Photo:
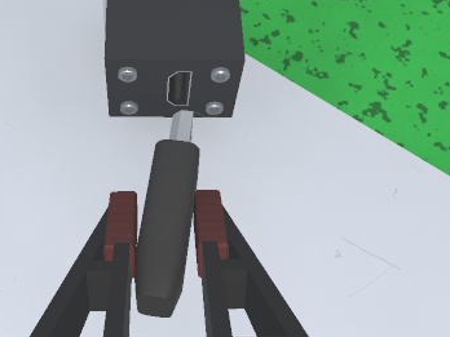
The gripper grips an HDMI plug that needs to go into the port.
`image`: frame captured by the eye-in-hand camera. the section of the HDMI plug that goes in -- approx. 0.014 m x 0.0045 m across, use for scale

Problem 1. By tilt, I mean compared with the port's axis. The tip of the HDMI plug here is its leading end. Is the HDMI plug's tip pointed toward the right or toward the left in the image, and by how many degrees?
Toward the right, 9°
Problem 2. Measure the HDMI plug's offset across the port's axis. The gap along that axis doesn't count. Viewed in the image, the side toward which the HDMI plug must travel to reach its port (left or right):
Left
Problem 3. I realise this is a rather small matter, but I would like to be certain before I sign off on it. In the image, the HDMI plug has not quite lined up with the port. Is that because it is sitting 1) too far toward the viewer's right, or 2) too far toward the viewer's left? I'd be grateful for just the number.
1
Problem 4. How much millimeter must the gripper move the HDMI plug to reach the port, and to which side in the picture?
1 mm to the left
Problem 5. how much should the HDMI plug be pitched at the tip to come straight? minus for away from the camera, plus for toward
+3°
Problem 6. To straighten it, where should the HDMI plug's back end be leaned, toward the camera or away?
It should be leaned away from the camera.
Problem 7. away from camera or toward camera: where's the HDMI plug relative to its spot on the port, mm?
toward camera, 9 mm
